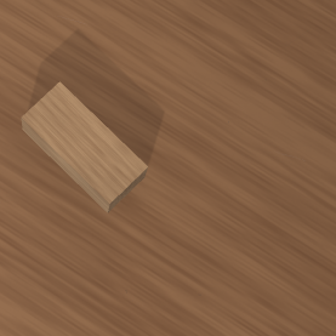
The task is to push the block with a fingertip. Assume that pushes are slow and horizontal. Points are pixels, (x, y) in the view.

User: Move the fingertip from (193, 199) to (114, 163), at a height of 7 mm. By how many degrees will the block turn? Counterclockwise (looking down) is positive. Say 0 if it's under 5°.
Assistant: 0
